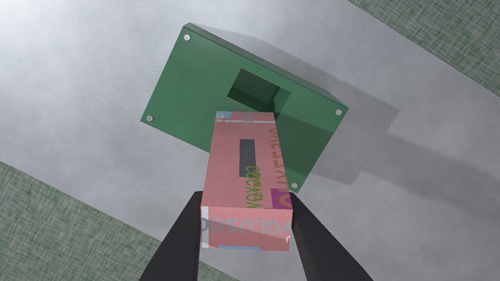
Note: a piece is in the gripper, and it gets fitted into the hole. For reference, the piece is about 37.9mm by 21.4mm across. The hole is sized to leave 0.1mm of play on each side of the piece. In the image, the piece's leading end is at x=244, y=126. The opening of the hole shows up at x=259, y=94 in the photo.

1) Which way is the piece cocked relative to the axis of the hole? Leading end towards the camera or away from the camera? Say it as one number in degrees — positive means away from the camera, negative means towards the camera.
-5

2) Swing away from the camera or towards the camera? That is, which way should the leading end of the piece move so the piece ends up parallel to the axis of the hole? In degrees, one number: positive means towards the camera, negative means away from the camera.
-5

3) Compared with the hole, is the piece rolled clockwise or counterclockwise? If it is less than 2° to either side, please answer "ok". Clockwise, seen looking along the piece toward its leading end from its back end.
counterclockwise

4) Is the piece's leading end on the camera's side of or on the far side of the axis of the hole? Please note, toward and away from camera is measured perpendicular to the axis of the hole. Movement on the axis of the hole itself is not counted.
far side

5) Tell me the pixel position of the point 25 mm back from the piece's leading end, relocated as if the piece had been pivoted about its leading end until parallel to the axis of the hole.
x=246, y=138

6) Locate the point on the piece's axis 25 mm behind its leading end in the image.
x=244, y=142

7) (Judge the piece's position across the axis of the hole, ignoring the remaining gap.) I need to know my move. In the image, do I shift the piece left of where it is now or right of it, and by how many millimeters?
Right of it, 15.7 mm

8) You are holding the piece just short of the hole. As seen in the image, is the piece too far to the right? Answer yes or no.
No

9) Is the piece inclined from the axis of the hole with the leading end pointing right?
yes

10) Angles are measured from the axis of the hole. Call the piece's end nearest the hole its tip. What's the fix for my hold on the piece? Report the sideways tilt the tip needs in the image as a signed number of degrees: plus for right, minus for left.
-5°

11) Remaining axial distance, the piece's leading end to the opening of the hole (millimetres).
Hard to tell when looking along the axis: roughly 0 to 11 mm. A side view would settle it.

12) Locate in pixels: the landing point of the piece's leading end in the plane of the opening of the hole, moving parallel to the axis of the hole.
x=244, y=124

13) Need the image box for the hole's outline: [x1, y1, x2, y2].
[226, 67, 291, 120]
